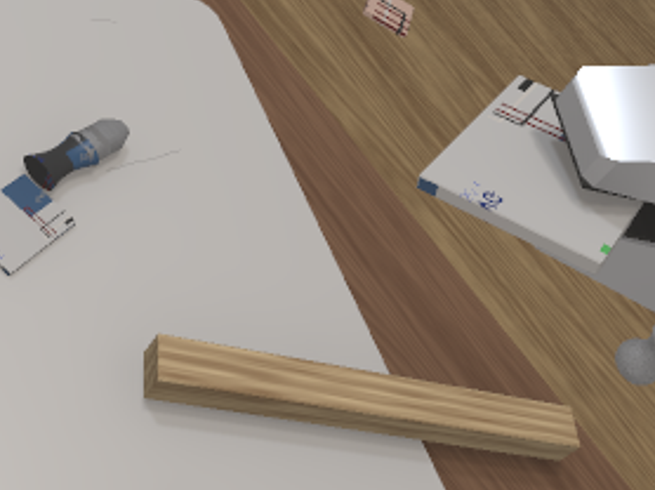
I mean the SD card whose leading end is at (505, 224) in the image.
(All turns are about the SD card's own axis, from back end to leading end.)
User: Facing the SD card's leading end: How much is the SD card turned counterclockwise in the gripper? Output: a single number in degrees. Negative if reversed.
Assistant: 18
